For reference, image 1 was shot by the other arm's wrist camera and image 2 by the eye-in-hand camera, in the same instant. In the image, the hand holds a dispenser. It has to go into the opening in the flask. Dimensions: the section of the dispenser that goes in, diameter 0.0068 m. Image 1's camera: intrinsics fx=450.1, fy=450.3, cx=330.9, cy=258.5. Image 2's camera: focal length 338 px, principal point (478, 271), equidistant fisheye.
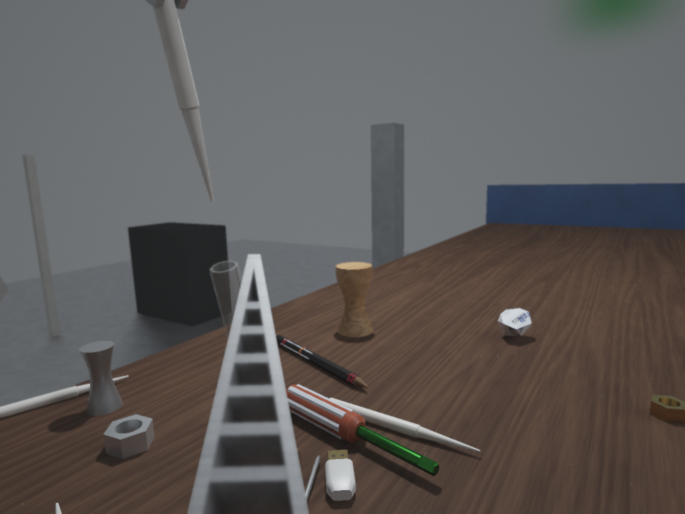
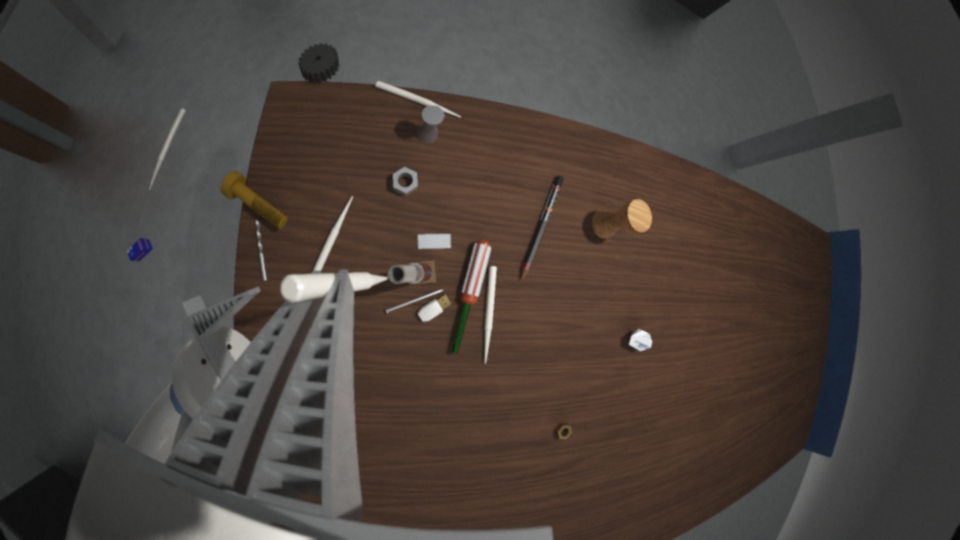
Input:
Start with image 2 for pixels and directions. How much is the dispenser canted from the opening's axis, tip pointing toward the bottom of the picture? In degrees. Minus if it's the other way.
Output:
0

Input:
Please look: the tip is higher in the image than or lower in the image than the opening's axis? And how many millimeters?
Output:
2 mm lower

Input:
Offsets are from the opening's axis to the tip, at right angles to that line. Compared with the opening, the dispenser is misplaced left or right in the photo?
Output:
Right
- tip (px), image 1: (212, 201)
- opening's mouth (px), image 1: (223, 266)
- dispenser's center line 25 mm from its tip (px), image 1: (198, 143)
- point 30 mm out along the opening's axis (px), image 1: (208, 205)
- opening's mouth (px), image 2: (396, 274)
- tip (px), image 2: (386, 278)
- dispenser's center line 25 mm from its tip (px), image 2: (374, 279)
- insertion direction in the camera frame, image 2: [-0.01, -0.01, 1.00]
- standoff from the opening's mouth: 32 mm
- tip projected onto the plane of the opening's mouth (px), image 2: (398, 277)
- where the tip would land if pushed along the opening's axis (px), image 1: (228, 265)
